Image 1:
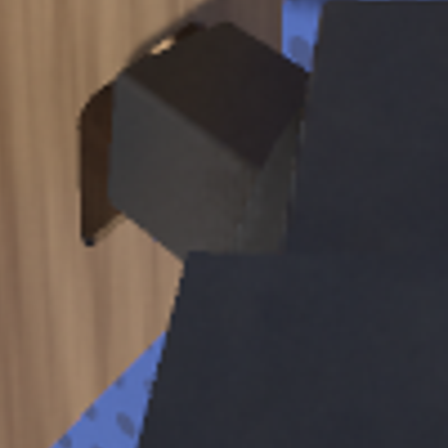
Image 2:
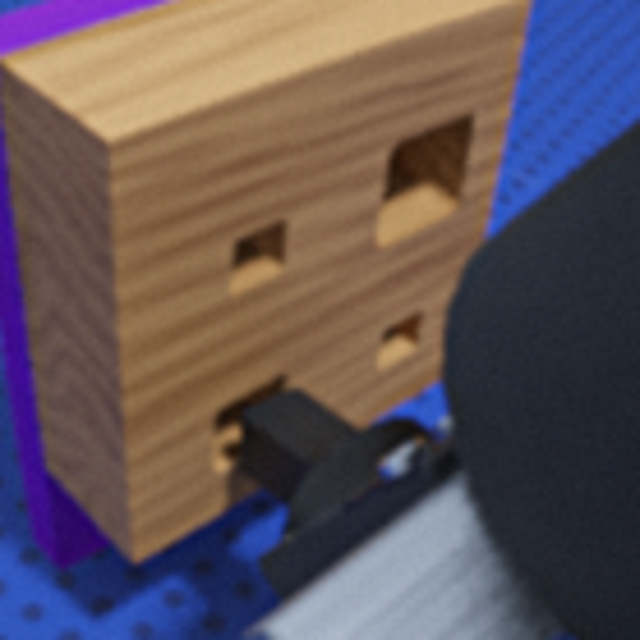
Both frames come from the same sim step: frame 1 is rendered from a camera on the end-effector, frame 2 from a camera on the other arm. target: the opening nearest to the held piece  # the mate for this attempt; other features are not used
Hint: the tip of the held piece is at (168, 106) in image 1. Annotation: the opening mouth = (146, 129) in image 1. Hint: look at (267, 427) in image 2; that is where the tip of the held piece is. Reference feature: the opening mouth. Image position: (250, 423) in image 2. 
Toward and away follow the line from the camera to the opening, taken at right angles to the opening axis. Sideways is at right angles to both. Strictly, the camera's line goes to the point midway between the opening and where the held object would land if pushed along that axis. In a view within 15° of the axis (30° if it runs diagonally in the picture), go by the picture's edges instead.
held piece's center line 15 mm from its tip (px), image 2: (329, 472)

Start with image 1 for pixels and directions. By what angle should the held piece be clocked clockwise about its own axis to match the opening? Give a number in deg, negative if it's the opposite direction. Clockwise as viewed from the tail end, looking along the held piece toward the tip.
-6.8

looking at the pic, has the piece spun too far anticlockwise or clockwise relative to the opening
clockwise
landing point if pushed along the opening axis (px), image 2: (261, 422)
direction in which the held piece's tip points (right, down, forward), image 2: [-0.65, -0.46, 0.61]
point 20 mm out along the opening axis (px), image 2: (331, 496)
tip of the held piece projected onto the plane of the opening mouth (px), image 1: (155, 99)

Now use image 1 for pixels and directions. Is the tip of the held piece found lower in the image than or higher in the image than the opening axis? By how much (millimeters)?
2.4 mm higher

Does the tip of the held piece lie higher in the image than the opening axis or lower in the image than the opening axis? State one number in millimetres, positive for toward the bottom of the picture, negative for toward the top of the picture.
-2.4

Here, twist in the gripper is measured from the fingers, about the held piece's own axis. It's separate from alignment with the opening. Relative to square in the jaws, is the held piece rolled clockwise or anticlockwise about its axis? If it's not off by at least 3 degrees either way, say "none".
clockwise

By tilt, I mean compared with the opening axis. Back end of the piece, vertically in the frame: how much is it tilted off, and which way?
4.5°, down

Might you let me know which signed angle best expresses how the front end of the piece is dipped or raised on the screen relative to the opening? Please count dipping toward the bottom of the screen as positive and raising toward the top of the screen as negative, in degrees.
-4.5°

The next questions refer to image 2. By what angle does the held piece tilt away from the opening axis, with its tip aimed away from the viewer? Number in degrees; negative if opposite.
5.2

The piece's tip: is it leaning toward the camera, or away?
away
